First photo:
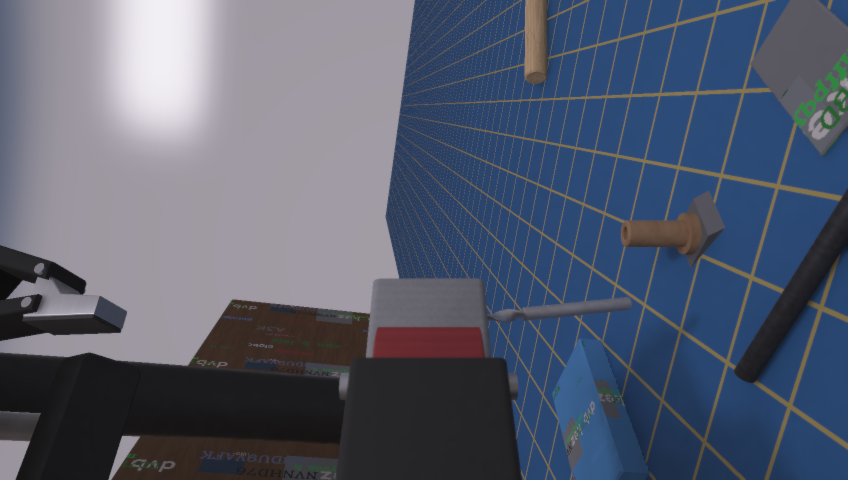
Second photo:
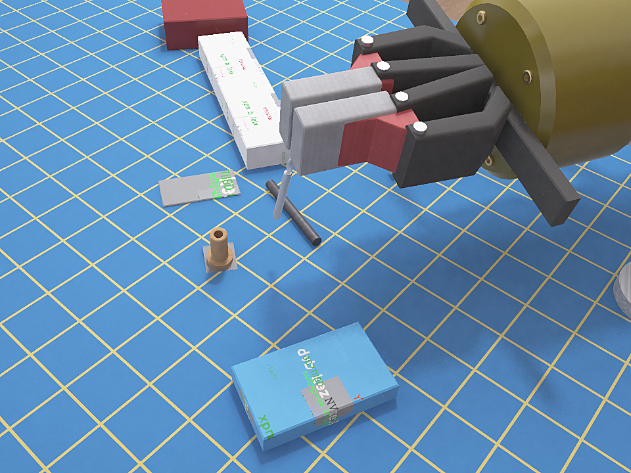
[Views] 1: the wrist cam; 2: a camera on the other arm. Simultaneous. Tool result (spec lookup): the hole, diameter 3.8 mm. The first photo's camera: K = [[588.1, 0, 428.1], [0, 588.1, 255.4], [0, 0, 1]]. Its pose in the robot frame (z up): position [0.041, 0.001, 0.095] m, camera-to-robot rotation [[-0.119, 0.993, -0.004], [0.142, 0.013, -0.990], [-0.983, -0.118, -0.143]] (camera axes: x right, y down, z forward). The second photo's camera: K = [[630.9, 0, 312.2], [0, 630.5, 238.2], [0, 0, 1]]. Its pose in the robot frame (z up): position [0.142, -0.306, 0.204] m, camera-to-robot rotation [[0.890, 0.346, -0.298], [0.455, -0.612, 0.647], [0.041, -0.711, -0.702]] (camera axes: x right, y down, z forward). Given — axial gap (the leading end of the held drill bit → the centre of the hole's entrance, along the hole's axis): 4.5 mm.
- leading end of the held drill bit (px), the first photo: [629, 303]
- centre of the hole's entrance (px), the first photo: [624, 233]
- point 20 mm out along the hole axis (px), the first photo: [552, 233]
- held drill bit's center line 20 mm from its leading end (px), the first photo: [551, 311]
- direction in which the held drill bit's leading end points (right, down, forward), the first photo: [0.99, -0.09, 0.12]
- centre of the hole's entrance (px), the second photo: [218, 234]
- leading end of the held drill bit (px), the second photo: [276, 217]
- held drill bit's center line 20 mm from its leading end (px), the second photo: [284, 185]
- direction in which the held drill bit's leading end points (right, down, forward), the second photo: [-0.21, 0.61, 0.76]
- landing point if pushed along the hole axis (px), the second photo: [275, 223]
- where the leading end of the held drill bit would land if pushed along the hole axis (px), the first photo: [647, 303]
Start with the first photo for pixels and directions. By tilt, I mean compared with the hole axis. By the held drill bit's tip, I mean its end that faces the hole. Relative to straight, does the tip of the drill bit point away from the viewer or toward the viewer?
away
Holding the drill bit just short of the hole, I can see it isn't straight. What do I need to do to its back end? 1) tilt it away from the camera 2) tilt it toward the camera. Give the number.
1
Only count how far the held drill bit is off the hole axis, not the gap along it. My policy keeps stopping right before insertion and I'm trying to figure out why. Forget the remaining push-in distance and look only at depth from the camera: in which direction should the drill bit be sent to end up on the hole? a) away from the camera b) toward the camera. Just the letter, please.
a
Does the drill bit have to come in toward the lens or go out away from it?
out
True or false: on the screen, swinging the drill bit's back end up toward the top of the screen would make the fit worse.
False
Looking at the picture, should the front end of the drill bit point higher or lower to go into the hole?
lower
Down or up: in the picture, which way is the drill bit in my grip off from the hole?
down
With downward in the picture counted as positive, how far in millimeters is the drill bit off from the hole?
+18 mm
